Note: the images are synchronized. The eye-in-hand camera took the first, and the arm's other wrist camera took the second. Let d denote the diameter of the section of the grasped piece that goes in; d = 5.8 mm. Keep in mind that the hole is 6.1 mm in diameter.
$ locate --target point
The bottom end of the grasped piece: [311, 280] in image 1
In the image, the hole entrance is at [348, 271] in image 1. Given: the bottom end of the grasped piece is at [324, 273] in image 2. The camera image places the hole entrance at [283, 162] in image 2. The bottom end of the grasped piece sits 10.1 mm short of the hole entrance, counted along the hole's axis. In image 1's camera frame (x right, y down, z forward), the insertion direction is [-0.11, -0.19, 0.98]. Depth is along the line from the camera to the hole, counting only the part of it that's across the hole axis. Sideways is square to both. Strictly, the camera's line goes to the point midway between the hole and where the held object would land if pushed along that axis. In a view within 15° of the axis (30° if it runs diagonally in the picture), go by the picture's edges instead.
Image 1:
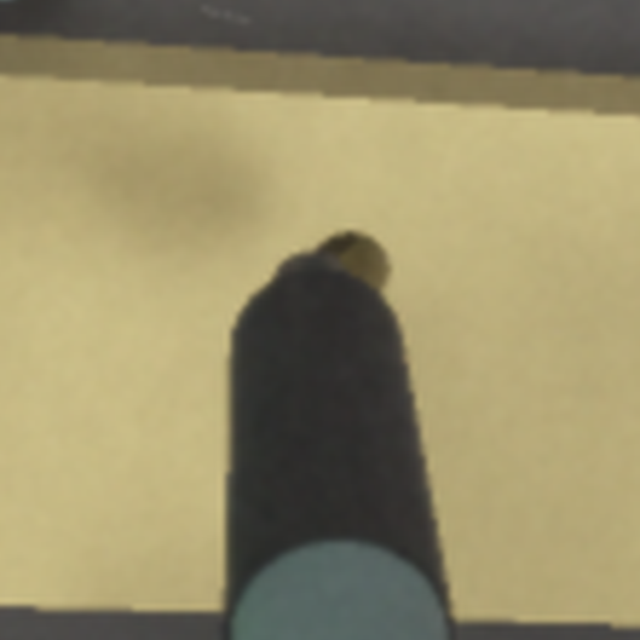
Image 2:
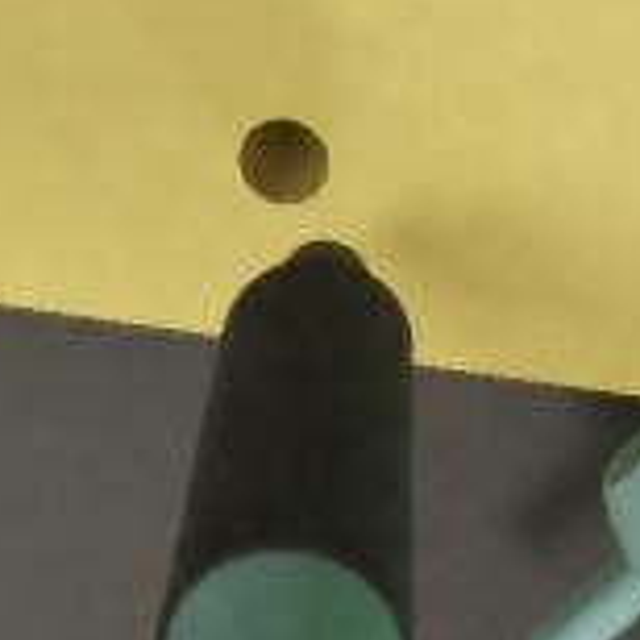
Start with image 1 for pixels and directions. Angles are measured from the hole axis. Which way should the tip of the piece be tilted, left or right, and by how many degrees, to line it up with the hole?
Left, 7 degrees
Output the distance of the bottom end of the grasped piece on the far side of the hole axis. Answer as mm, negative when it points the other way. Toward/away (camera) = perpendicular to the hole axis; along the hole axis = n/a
-4.6
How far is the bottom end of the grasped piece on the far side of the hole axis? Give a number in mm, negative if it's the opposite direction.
-4.6
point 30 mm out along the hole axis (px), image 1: [432, 442]
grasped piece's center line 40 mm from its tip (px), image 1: [336, 598]
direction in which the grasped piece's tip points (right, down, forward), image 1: [0.01, -0.23, 0.97]
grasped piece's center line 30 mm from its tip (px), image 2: [300, 506]
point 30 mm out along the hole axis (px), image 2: [184, 370]
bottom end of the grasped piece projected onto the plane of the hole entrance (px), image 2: [348, 209]
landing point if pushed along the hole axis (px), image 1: [291, 233]
